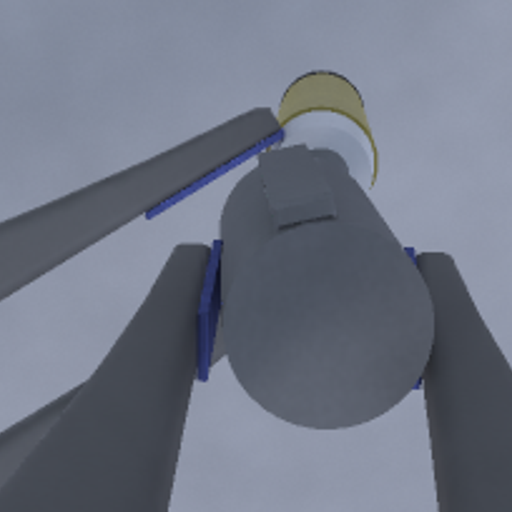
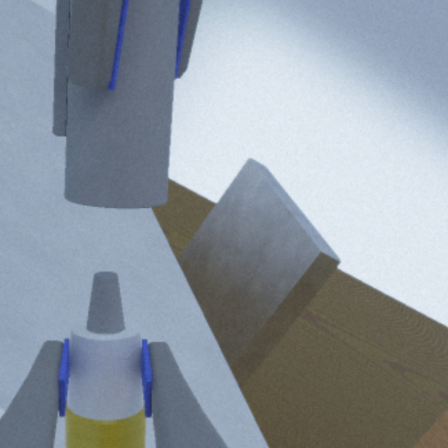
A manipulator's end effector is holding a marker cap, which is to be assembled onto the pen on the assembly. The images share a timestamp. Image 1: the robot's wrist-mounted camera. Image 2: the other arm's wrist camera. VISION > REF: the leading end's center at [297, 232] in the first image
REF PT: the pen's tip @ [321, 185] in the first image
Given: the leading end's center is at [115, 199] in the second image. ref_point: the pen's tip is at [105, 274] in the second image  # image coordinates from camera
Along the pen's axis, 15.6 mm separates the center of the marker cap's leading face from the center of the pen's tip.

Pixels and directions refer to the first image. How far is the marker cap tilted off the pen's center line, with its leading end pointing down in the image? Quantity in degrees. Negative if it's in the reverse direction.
-0.4
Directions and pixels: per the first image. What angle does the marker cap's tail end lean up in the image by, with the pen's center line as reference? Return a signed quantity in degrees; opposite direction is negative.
-0.4
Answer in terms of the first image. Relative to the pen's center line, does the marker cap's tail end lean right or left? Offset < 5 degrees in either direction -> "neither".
neither
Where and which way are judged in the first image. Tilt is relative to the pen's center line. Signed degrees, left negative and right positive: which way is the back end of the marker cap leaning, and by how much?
+3.8°
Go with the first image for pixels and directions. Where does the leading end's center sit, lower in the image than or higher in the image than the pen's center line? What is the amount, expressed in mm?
3.8 mm lower
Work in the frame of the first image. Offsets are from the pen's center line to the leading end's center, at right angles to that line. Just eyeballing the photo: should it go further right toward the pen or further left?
It should go further right.
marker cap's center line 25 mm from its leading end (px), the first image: [309, 268]
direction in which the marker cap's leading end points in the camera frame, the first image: [-0.04, -0.13, 0.99]
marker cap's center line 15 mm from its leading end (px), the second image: [119, 116]
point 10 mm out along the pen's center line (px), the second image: [106, 224]
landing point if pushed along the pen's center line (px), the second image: [115, 281]
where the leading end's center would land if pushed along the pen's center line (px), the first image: [299, 214]
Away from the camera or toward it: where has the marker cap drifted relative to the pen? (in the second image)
Toward it
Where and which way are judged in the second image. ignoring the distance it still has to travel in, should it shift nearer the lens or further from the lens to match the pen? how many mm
further from the lens, 4.4 mm
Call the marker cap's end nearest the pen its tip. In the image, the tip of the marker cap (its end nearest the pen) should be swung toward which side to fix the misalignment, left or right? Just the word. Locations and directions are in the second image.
right
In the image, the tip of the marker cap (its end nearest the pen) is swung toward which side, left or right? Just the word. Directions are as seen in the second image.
left
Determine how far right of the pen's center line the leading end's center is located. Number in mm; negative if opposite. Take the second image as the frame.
+1.8
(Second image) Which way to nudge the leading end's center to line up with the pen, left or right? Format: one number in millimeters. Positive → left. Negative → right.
+1.8
